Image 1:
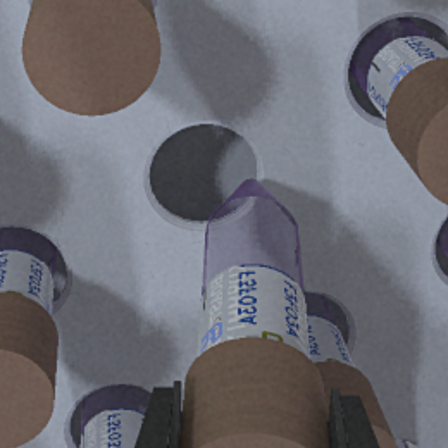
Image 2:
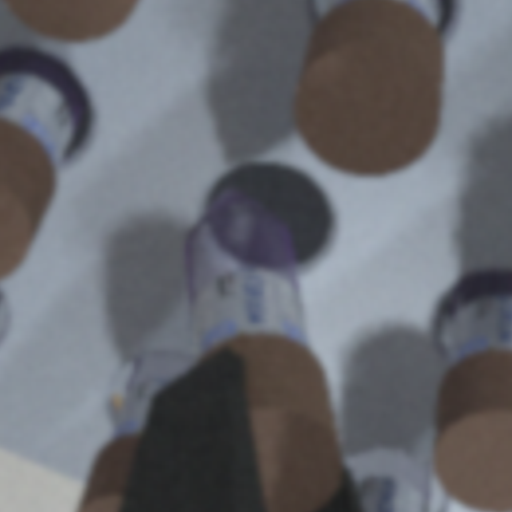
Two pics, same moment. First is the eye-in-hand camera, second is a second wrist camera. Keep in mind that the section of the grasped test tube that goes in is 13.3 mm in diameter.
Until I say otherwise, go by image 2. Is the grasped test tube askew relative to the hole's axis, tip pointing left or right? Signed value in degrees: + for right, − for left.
-12

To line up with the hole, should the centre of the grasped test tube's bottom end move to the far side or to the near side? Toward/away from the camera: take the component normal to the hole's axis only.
far side

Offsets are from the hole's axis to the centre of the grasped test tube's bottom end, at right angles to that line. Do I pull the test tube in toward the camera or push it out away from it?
Push it out away from the camera, 4.3 mm.
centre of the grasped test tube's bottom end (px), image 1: [251, 187]
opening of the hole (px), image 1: [204, 177]
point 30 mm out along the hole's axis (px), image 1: [229, 278]
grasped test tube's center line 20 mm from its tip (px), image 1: [252, 271]
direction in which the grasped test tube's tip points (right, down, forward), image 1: [0.07, -0.46, 0.89]
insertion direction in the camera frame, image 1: [-0.08, -0.33, 0.94]
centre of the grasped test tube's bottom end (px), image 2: [231, 200]
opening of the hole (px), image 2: [267, 220]
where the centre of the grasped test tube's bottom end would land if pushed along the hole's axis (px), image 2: [236, 183]
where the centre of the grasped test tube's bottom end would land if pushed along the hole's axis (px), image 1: [247, 175]

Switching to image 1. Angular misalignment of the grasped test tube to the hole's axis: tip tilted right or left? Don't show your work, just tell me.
right
